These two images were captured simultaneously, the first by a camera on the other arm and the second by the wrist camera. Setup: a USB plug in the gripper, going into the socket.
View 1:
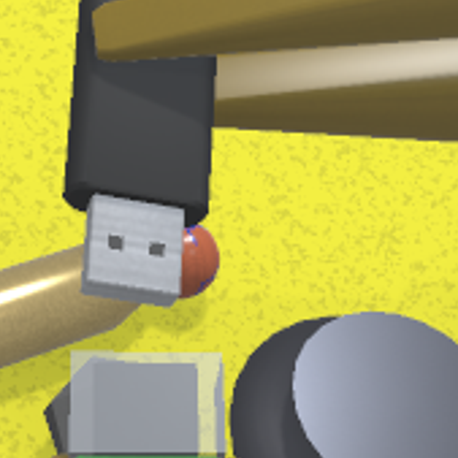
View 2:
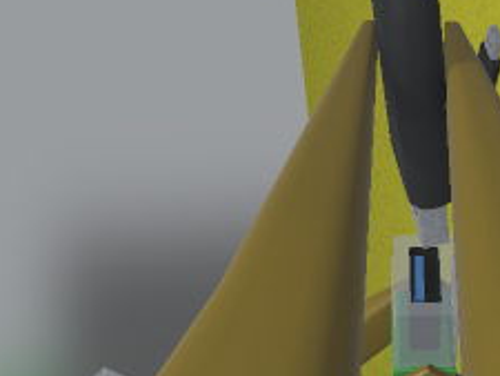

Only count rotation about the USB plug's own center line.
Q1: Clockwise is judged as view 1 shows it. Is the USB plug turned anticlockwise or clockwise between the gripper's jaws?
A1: Clockwise
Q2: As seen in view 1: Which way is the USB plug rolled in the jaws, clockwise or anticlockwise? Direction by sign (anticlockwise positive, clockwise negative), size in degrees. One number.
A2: -13
